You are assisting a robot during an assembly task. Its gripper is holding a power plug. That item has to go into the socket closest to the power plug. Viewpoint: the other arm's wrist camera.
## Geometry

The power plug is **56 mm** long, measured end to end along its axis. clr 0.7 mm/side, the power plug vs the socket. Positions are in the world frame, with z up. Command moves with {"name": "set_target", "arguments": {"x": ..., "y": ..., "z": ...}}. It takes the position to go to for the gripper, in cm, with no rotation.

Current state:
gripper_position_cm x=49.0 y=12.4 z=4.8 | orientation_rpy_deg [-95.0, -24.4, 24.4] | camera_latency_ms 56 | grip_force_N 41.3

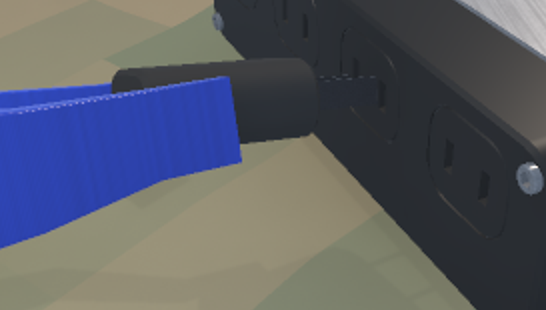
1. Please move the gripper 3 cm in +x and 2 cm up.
{"name": "set_target", "arguments": {"x": 52.0, "y": 12.4, "z": 6.8}}
